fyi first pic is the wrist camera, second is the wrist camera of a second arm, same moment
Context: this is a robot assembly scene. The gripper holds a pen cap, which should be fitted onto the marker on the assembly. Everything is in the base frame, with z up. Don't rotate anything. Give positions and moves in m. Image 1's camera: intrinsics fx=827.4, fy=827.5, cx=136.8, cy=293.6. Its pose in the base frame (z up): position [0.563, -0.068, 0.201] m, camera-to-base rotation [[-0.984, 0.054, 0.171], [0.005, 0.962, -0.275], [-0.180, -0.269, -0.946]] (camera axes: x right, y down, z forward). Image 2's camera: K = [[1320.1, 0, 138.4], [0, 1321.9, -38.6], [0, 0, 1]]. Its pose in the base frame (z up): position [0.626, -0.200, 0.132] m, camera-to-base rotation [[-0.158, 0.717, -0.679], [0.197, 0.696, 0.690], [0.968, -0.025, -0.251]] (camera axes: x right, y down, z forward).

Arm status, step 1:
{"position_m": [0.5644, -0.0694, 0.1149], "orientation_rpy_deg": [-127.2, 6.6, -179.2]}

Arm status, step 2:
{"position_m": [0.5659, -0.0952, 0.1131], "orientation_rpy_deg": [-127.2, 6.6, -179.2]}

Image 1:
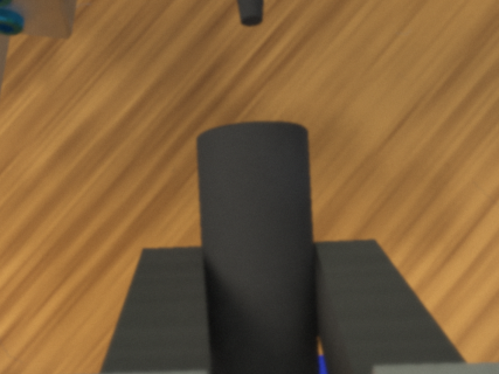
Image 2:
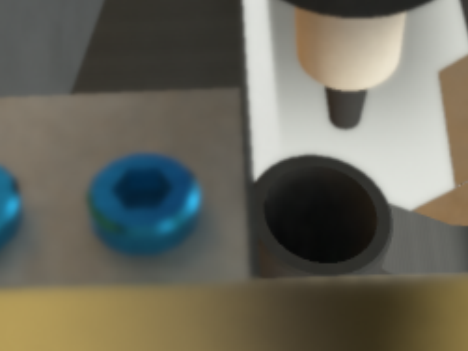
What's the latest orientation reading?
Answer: [-127.2, 6.6, -179.2]
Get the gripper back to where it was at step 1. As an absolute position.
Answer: [0.5644, -0.0694, 0.1149]
